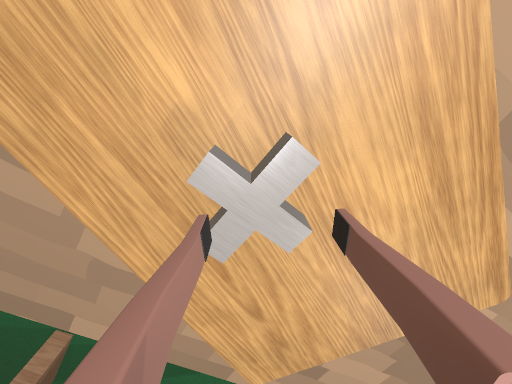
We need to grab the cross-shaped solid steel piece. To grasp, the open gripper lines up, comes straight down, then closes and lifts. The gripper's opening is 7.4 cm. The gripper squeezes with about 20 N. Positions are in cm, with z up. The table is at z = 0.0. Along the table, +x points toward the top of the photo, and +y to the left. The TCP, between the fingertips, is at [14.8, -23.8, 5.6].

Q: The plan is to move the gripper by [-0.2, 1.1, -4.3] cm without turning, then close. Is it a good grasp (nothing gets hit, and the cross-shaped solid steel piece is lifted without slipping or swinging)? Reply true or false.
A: true
